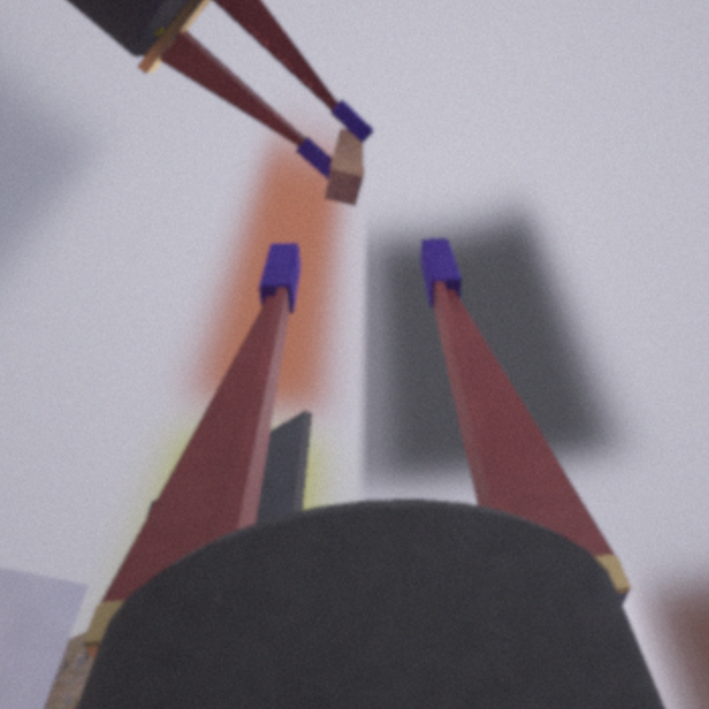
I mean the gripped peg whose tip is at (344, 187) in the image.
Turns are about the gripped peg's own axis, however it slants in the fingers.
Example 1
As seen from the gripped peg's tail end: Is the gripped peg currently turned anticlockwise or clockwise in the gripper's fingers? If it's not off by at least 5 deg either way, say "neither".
clockwise
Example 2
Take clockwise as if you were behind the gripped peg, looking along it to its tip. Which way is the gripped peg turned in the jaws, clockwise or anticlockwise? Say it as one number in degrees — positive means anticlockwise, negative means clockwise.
-27.9
